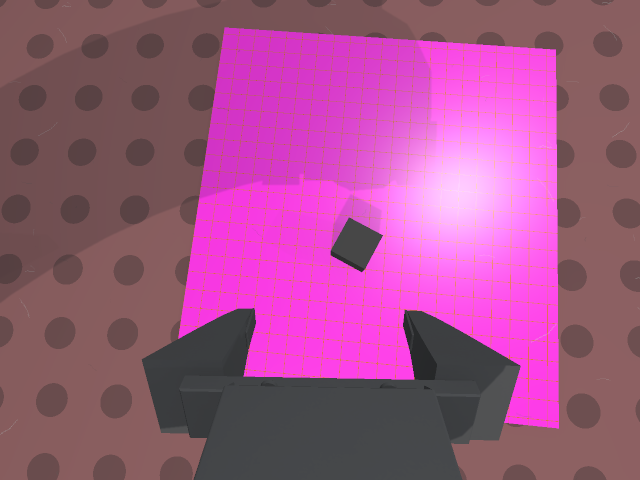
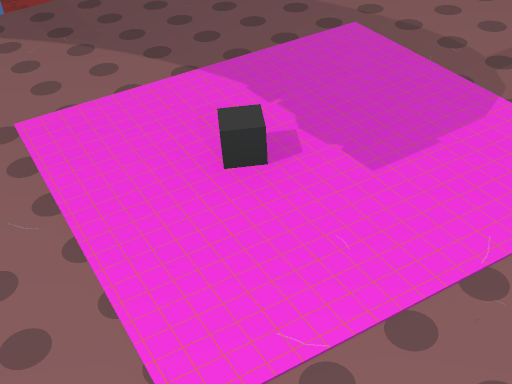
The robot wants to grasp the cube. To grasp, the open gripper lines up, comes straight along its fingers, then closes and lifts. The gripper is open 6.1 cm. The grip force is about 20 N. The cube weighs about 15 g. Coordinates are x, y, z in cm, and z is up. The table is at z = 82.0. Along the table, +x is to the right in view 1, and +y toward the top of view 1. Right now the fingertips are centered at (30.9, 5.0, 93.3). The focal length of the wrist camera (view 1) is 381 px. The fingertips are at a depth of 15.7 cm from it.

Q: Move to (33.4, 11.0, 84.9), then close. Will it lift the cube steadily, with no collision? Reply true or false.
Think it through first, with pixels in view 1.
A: Open fingertips: (320, 219) and (413, 219)
Their height above the table: 2.9 cm
Way in: clear.
Between the pads: nothing. They close 0.1 cm short of it.
Answer: false

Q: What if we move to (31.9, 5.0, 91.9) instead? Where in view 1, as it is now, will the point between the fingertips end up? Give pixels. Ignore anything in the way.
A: (351, 315)

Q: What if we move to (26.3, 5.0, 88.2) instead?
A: (244, 313)

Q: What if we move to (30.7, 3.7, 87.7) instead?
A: (325, 337)

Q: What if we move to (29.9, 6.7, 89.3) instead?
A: (310, 282)

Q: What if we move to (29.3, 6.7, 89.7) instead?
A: (297, 280)

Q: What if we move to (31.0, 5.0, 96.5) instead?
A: (332, 320)

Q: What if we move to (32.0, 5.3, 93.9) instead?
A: (355, 310)
